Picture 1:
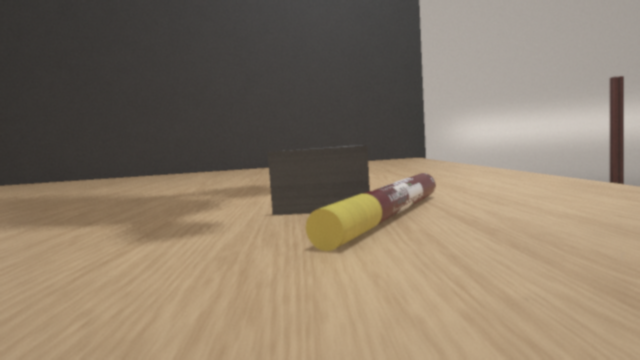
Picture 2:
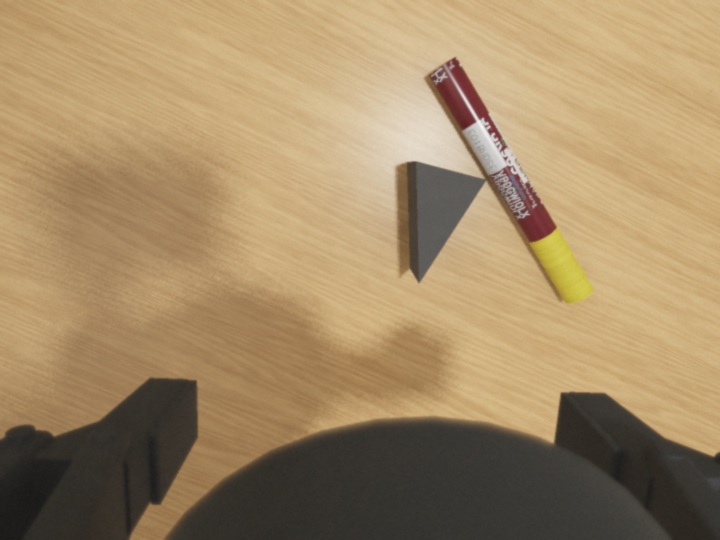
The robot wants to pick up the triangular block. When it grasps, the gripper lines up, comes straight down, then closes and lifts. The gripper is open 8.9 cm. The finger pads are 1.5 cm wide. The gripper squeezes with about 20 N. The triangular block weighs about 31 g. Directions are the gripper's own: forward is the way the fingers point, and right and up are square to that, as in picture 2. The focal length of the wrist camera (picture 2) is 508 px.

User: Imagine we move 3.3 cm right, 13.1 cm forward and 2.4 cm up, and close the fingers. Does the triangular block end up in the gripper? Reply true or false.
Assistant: true

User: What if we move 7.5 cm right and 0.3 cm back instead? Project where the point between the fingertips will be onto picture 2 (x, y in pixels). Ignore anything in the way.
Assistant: (685, 430)

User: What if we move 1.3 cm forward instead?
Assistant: (376, 391)
